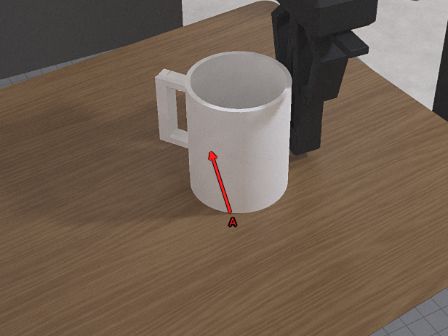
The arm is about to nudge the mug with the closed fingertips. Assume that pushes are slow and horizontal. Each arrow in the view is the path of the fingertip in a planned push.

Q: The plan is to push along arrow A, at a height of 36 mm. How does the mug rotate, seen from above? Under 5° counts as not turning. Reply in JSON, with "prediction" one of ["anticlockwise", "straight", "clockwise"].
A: {"prediction": "clockwise"}
